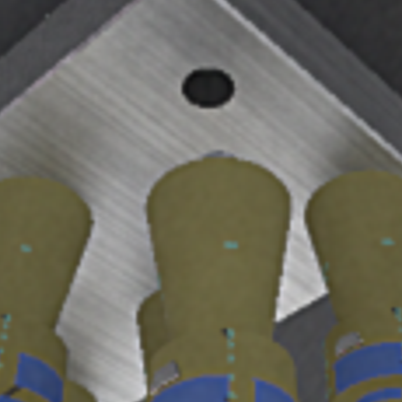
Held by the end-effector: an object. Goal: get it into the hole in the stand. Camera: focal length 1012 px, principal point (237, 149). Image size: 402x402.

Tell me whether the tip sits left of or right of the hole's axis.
Right
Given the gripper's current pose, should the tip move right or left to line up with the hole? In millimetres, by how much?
Left, 2 mm
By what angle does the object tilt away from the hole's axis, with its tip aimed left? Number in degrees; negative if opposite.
+1
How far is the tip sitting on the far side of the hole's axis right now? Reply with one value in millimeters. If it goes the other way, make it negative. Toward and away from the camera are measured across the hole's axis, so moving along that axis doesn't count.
+5
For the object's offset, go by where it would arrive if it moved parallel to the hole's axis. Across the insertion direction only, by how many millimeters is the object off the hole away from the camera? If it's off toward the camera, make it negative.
+5 mm
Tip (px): (218, 167)
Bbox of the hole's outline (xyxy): [181, 67, 235, 108]
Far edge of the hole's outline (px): (208, 109)
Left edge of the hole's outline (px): (181, 88)
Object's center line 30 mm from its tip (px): (221, 349)
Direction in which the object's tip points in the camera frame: [-0.02, -0.69, 0.73]
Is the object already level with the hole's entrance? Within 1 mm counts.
No
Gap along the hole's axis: 11 mm
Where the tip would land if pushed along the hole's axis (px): (218, 113)
